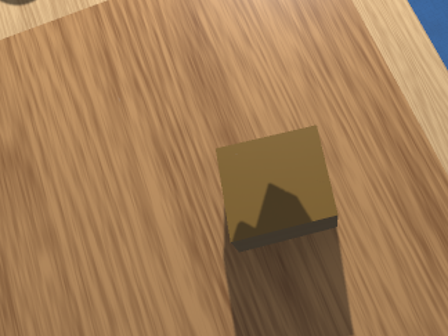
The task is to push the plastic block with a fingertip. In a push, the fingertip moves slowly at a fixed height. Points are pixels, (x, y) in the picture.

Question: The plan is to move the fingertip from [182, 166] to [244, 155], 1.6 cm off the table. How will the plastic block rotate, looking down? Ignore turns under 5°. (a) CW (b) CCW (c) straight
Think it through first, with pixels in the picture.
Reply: In the picture, it goes mostly right.
The center of mass is at [277, 188].
The push's line passes above the center of mass.
Pushing right, above the center of mass, turns it clockwise.
Answer: a
